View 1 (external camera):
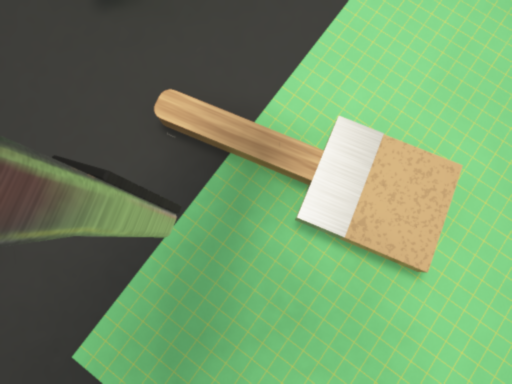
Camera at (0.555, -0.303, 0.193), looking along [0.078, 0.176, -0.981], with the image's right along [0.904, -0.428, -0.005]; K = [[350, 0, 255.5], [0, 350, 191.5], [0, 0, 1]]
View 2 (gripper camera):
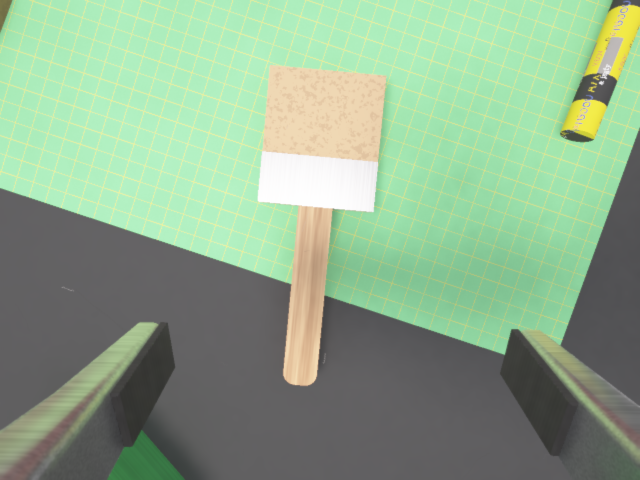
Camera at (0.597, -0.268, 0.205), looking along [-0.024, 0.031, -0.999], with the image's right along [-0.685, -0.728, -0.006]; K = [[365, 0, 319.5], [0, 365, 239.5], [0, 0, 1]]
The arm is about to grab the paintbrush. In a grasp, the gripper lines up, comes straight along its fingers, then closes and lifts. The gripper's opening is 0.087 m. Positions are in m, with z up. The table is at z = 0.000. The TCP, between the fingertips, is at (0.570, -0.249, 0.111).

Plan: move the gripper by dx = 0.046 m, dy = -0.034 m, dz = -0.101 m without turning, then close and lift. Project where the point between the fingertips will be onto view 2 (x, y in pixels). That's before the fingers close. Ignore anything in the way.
(316, 178)

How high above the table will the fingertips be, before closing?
0.010 m

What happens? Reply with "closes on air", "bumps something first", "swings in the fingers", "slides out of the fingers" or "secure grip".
secure grip

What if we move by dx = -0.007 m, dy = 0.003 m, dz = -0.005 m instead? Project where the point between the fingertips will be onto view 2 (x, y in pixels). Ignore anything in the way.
(347, 367)

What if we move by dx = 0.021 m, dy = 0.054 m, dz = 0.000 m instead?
(134, 429)

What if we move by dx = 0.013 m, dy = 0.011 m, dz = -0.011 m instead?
(278, 331)

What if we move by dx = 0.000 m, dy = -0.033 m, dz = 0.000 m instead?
(430, 262)

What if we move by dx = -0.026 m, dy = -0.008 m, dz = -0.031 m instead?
(401, 354)

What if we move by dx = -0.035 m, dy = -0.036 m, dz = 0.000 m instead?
(530, 349)

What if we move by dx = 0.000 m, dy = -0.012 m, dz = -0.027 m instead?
(360, 296)
